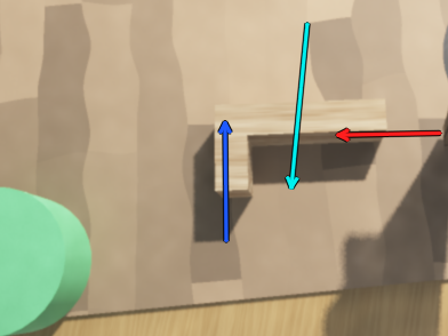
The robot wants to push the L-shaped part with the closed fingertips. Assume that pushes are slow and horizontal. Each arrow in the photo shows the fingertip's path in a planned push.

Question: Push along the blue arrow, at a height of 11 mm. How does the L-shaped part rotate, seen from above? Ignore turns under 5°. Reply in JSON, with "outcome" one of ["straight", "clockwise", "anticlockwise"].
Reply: {"outcome": "clockwise"}

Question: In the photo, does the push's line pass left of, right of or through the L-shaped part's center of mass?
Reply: Left of it

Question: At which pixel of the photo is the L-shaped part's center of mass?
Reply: (285, 134)

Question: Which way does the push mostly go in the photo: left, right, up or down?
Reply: up

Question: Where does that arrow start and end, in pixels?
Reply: From (226, 240) to (225, 122)
